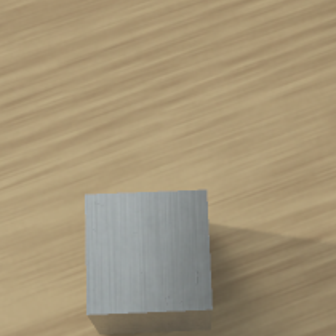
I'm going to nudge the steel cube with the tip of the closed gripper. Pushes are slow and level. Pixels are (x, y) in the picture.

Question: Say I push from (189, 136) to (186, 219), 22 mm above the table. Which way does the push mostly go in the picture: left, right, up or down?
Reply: down

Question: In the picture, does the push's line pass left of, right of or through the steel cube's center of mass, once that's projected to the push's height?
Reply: Right of it

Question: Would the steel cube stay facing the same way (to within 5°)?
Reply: No.
